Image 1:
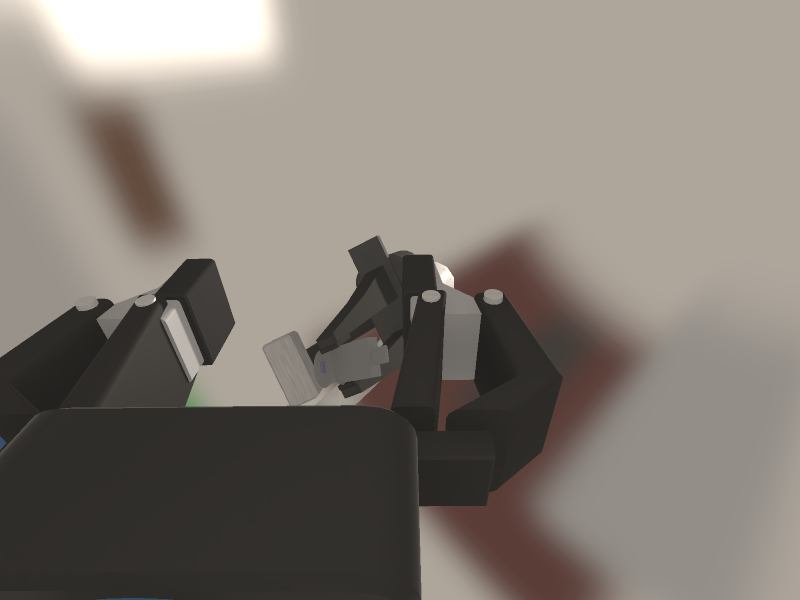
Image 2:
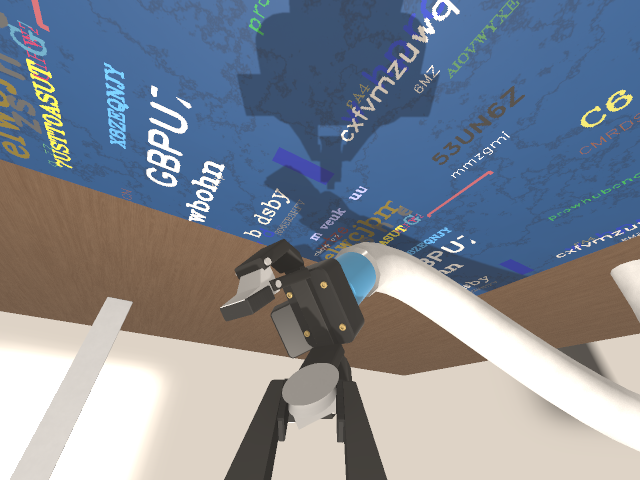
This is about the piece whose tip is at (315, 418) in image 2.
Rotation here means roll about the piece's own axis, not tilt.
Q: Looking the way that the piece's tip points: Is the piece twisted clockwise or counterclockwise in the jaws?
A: counterclockwise

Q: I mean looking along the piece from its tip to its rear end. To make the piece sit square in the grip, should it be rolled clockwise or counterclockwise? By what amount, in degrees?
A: counterclockwise, 24°

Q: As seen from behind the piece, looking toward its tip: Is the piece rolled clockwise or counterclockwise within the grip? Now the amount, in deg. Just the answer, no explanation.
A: counterclockwise, 24°

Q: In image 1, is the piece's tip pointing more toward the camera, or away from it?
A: toward
